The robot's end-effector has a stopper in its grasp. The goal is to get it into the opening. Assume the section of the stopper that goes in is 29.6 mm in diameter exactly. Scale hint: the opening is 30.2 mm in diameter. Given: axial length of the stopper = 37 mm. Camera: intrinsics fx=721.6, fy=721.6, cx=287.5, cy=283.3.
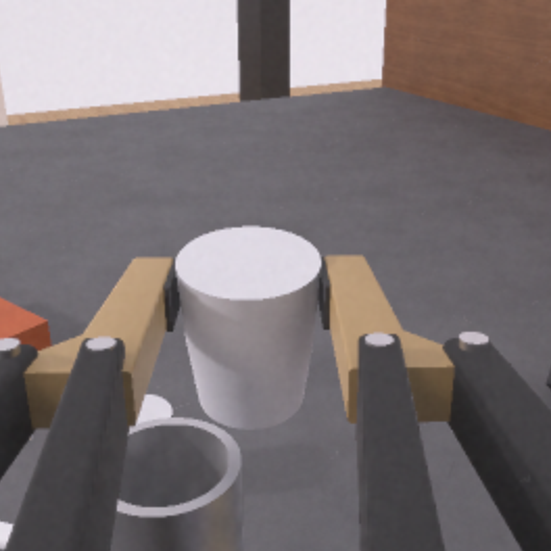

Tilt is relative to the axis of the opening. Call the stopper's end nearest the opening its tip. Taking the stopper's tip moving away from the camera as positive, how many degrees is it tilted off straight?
7°
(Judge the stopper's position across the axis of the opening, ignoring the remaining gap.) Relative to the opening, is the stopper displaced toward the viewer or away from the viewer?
Away from the viewer
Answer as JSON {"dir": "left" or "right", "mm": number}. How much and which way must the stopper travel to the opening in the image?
{"dir": "left", "mm": 21.4}
